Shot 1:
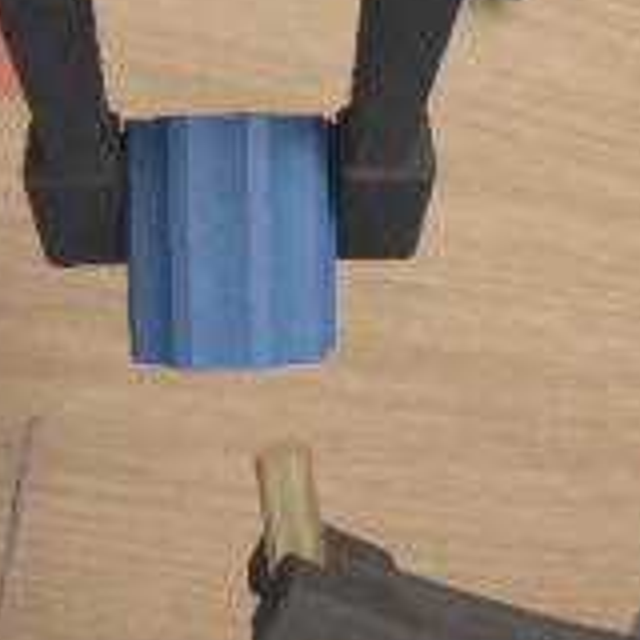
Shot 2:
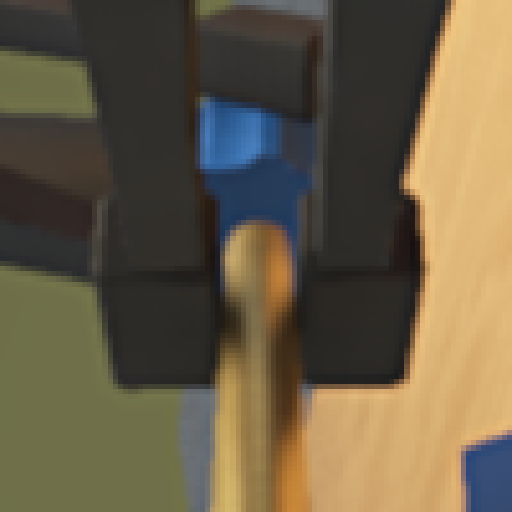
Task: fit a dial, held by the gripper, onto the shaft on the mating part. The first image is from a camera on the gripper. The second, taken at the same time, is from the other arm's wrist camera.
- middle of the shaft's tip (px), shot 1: (282,449)
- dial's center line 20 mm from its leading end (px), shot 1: (227,154)
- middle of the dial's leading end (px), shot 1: (231,352)
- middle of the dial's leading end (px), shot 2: (260,254)
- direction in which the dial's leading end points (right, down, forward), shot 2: [0.07, 0.57, -0.82]
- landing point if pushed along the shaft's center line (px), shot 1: (245,454)
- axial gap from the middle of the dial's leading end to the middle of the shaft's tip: 11 mm
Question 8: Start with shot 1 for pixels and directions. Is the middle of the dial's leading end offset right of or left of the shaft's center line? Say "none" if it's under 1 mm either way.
left
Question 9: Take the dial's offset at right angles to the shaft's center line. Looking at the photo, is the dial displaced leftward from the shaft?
Yes
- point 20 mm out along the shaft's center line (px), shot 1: (258,259)
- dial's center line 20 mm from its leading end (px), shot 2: (262,179)
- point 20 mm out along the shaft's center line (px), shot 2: (259,192)
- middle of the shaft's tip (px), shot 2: (259,253)
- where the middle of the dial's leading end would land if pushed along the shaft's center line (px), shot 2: (260,292)
